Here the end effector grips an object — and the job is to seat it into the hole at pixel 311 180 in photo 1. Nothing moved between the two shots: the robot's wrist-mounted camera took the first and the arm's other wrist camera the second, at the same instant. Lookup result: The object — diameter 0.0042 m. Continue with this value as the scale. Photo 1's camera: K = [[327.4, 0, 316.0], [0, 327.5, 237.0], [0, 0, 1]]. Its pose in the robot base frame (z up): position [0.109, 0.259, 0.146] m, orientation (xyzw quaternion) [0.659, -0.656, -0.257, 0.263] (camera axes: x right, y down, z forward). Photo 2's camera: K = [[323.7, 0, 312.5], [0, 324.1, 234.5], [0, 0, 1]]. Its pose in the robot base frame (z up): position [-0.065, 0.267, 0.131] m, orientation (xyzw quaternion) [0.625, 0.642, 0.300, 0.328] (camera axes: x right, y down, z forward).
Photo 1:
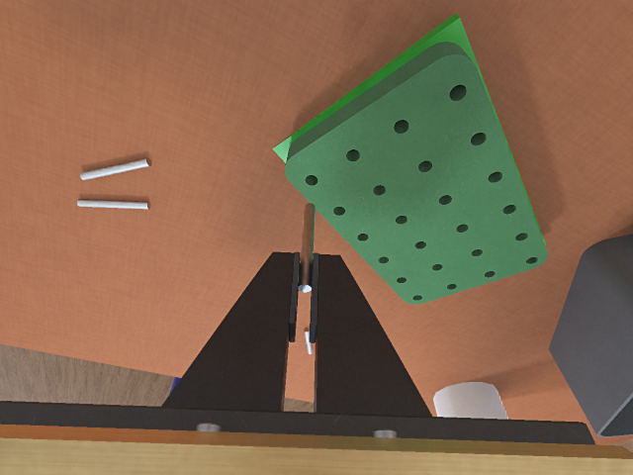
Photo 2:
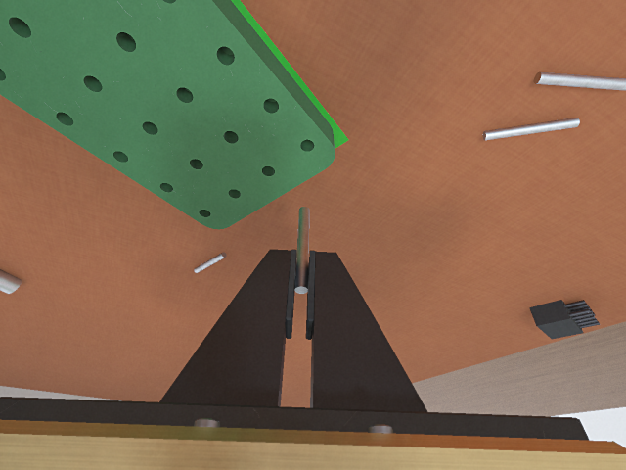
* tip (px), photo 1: (310, 207)
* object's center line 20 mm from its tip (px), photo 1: (307, 246)
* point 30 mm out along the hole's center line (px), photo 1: (306, 224)
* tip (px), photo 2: (304, 210)
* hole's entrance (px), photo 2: (307, 145)
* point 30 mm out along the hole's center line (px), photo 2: (307, 193)
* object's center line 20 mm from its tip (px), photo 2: (302, 249)
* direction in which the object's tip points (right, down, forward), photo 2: [0.01, -0.74, 0.67]
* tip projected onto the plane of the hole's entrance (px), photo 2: (304, 162)
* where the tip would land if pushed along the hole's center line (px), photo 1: (314, 163)
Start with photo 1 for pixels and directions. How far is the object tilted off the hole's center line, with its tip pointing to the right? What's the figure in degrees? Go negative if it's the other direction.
-1
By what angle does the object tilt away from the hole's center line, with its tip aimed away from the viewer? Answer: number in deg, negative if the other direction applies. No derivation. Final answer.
-2
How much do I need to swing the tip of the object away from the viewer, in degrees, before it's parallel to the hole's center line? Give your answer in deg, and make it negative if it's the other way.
2
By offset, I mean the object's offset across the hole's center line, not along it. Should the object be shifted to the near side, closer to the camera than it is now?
No
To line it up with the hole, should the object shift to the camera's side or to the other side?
the other side
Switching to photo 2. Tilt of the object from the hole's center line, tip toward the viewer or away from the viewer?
away
